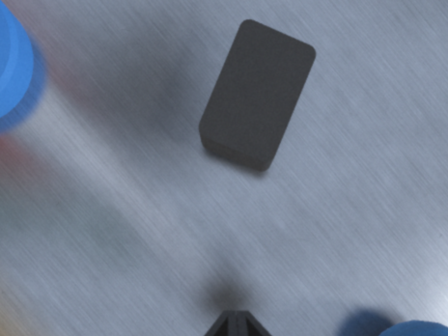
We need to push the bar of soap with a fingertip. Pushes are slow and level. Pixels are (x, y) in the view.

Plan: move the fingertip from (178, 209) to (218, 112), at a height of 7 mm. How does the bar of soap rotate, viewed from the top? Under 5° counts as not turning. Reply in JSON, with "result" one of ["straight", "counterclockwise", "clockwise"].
{"result": "clockwise"}
